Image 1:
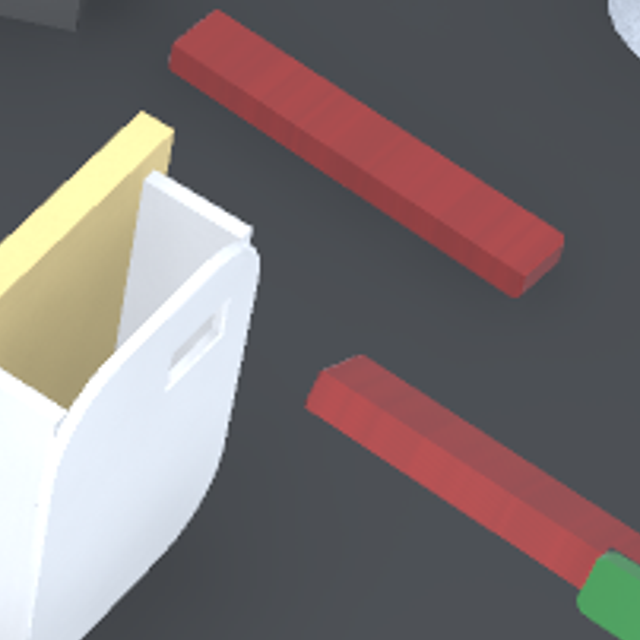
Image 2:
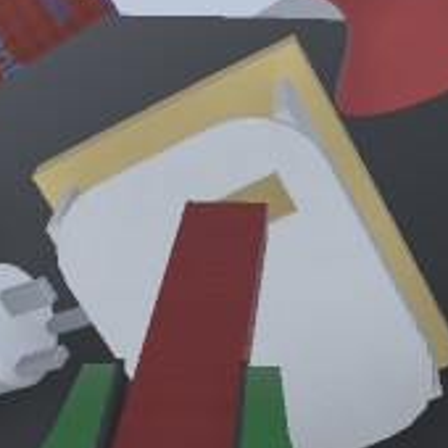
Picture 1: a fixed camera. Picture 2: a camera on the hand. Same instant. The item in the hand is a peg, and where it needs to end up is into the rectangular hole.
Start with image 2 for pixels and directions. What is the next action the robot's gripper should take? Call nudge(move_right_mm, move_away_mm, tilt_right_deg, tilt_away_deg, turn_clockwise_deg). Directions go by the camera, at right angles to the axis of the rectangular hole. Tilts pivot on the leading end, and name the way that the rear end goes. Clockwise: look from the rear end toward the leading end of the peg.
nudge(3.9, 8.1, 2, -1, -28)
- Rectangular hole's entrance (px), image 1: [197, 344]
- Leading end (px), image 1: [330, 378]
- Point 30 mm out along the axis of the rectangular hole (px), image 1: [354, 441]
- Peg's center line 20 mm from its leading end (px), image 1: [435, 447]
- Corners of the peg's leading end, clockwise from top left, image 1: [319, 371], [354, 356], [340, 385], [305, 400]
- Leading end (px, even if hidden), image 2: [227, 219]
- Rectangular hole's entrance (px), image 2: [251, 210]
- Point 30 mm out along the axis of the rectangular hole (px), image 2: [244, 284]
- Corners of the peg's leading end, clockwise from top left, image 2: [191, 203], [262, 204], [263, 234], [192, 233]
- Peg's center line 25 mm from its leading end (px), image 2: [211, 291]
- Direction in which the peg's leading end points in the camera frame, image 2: [0.06, -0.45, 0.89]
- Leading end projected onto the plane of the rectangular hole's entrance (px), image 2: [234, 167]
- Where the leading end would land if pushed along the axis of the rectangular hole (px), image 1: [209, 304]

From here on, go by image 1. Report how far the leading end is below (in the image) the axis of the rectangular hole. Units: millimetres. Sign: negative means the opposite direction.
-6.4

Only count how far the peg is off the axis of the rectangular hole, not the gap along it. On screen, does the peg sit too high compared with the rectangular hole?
Yes
